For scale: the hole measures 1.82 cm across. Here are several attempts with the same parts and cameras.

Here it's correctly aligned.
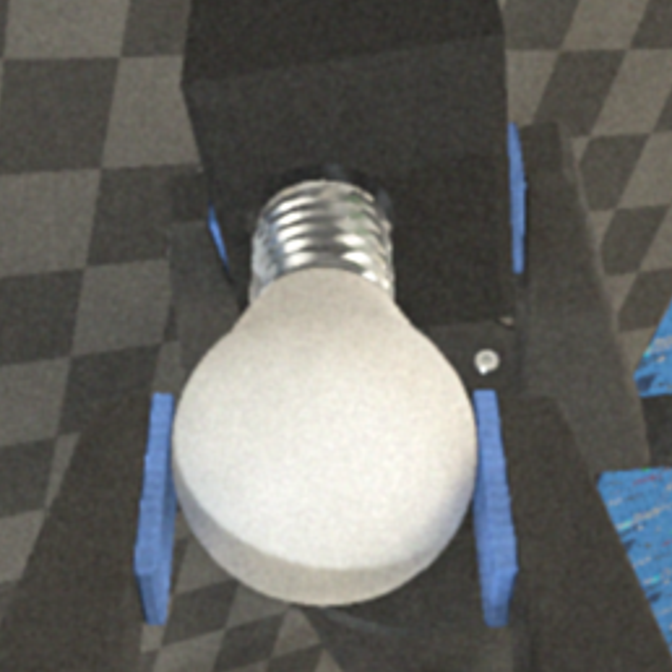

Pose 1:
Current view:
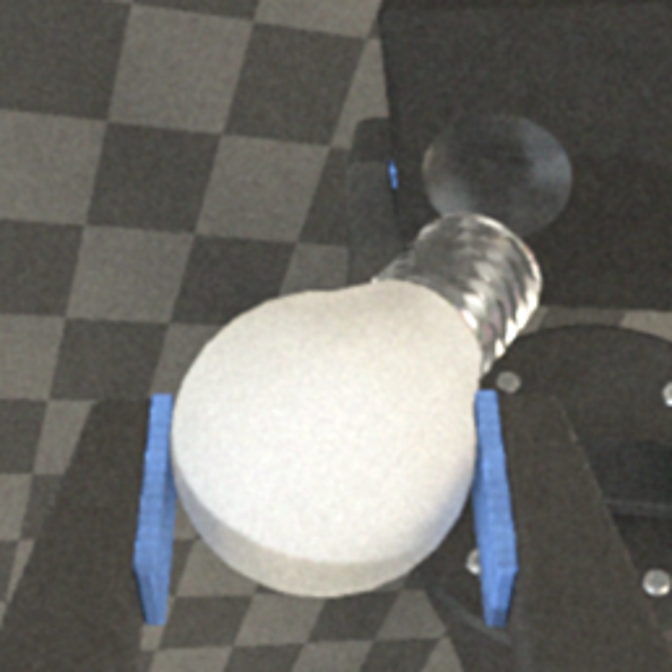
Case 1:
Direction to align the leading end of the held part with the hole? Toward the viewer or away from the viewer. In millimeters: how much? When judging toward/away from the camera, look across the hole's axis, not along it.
6.1 mm toward

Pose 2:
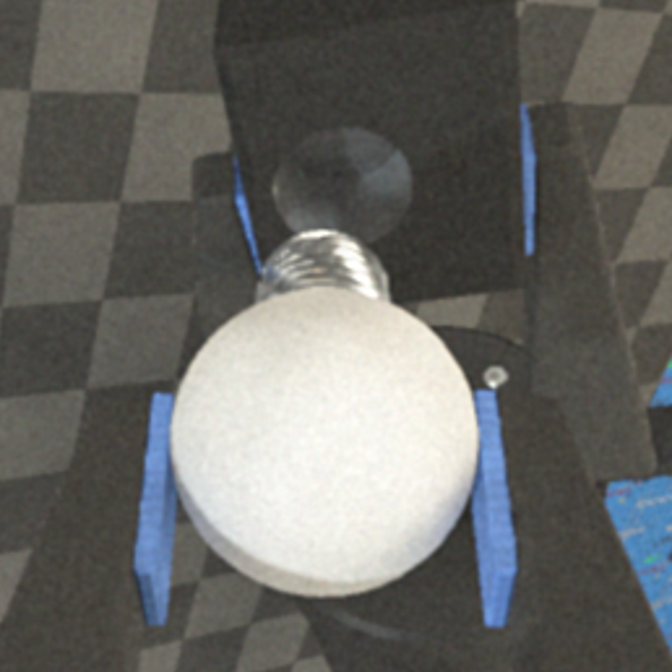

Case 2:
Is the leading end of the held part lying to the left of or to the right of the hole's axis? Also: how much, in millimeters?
3.0 mm left

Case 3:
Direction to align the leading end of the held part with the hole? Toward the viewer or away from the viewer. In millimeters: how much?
6.8 mm toward
